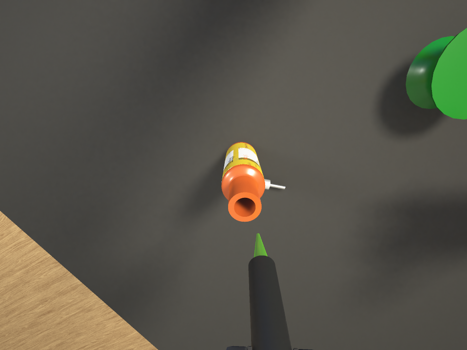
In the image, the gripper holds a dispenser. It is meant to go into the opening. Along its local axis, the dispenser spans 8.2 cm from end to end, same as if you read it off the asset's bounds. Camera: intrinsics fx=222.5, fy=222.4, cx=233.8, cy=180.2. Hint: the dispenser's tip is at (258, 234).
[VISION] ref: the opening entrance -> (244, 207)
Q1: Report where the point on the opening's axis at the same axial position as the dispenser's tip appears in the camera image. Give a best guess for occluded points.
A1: (245, 211)
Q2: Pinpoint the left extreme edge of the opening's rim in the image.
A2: (234, 208)
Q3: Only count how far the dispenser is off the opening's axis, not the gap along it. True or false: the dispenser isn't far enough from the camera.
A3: False
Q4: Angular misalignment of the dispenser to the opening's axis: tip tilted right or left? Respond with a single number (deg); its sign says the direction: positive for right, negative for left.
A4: 1.1
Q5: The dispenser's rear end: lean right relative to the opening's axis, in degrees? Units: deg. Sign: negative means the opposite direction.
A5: -1.1
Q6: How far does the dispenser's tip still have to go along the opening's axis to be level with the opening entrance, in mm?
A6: 5 mm
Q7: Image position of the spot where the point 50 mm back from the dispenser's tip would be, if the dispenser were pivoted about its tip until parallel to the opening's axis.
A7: (269, 309)
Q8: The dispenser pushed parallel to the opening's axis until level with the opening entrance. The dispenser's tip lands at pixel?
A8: (257, 229)
